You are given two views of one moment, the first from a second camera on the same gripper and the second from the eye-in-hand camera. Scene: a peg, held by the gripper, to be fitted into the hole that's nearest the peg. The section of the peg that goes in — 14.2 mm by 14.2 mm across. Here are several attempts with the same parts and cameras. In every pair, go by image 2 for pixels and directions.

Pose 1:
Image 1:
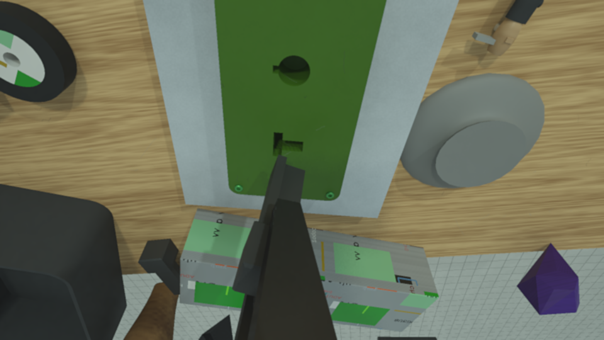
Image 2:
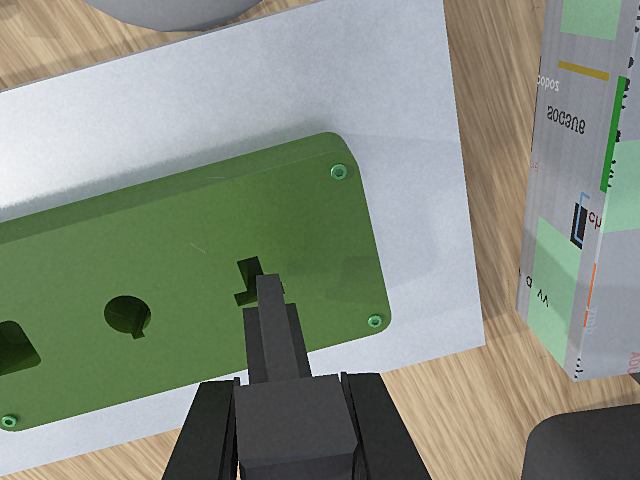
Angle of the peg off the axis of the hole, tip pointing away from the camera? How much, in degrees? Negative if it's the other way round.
-4
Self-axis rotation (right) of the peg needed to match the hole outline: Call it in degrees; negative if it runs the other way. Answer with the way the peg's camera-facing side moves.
-14
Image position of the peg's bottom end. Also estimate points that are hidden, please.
(268, 294)
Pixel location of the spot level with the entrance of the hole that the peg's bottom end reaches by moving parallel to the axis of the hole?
(266, 272)
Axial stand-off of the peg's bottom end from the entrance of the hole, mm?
12.0 mm

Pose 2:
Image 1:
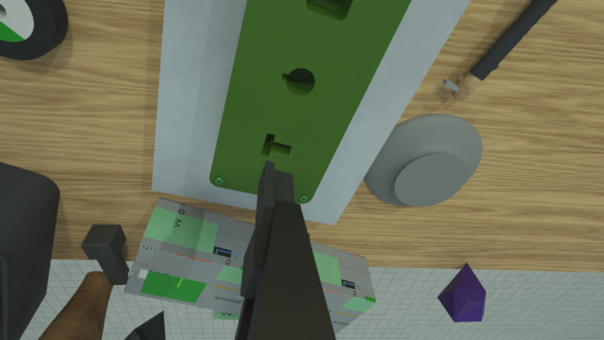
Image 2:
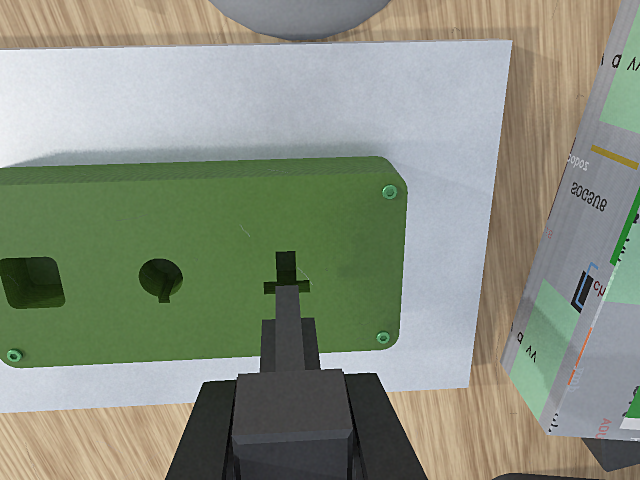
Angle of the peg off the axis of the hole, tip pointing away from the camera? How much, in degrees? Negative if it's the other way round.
0
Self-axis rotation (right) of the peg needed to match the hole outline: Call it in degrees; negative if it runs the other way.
0
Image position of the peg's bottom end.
(287, 307)
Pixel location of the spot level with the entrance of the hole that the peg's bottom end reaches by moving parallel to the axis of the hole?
(286, 272)
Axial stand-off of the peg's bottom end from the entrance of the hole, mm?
20.9 mm

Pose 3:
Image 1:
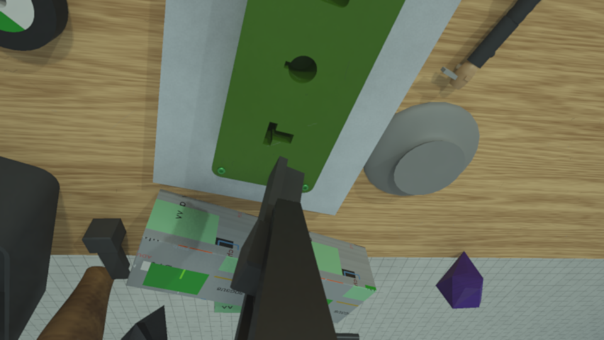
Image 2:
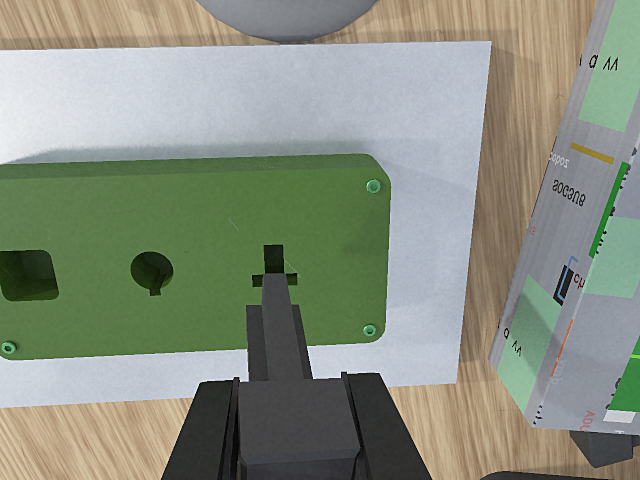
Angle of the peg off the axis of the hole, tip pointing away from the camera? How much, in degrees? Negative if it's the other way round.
-9
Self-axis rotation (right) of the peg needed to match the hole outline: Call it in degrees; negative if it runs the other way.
-5
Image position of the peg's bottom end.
(272, 293)
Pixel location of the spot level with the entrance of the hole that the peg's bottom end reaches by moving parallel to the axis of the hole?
(273, 254)
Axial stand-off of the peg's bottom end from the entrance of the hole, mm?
26.6 mm

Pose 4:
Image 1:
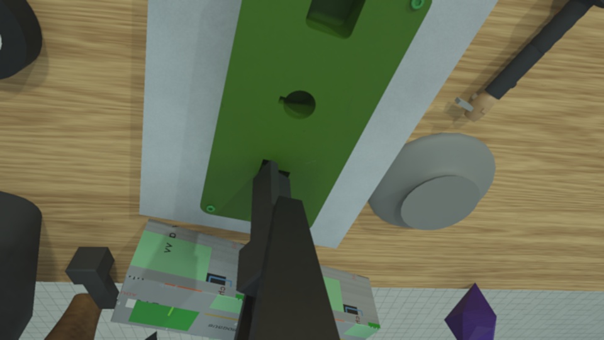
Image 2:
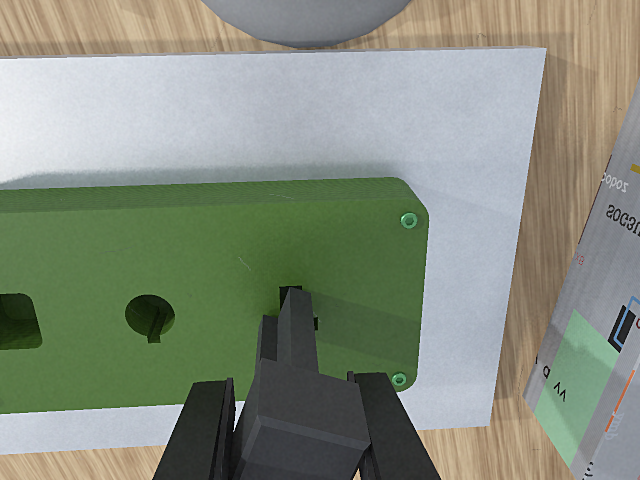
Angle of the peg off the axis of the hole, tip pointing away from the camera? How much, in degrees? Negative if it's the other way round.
2
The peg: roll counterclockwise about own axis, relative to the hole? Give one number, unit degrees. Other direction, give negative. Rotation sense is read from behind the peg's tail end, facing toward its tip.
-21
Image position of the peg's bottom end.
(291, 310)
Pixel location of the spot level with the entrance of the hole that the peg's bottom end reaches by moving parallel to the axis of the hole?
(291, 309)
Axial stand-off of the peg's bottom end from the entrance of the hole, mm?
0.7 mm
